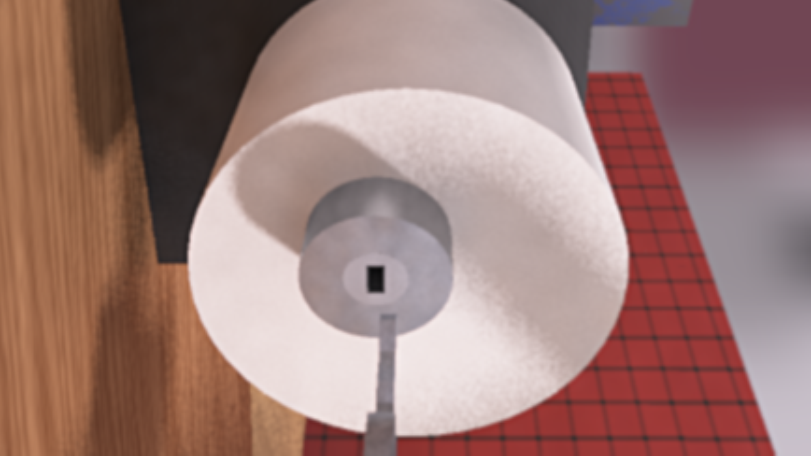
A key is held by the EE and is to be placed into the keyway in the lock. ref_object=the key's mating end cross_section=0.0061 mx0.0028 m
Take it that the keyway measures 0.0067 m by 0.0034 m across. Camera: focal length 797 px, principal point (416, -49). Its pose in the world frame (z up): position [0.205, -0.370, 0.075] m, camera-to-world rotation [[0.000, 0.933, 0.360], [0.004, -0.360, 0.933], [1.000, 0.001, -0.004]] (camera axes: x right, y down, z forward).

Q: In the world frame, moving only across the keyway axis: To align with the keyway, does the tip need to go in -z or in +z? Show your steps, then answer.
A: Move right ≈ -2.7 mm, along [0.06, 0.00, 1.00]
Move away from the camera ≈ 2.1 mm, along [1.00, 0.00, -0.06]
z: -2.7 × 1.0 + 2.1 × -0.06 = -2.8 mm
Answer: -z

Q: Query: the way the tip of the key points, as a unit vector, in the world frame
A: [0.00, 1.00, 0.00]

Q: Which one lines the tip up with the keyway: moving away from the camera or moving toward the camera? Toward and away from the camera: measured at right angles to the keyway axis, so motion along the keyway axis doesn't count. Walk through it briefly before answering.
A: Tip at (388, 318), keyway at (375, 279)
Gap along the axis ≈ 10.9 mm
Pushed straight in, it lands at (391, 271)
Its miss has a component of 8.8 px toward the camera
Scale that way ≈ 4.29 px/mm
Offset = 8.8 / 4.29 = 2.1 mm
Answer: away

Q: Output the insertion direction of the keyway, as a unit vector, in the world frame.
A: [0.00, 1.00, 0.00]

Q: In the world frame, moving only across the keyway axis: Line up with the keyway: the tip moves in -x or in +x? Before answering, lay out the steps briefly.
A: Move right ≈ -2.7 mm, along [0.06, 0.00, 1.00]
Move away from the camera ≈ 2.1 mm, along [1.00, 0.00, -0.06]
x: -2.7 × 0.06 + 2.1 × 1.0 = 1.9 mm
Answer: +x

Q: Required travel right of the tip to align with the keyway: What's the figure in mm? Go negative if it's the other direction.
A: -2.7

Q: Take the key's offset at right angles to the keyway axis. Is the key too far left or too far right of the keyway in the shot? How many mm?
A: Right, 2.7 mm

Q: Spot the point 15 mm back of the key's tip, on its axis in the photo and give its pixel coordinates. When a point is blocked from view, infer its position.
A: (385, 395)

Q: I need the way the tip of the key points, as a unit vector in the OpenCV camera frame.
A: [0.00, -0.36, 0.93]

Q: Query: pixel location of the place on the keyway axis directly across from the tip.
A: (372, 326)

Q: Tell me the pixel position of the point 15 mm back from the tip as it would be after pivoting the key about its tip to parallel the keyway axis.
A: (385, 395)

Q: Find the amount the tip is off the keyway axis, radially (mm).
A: 3.4
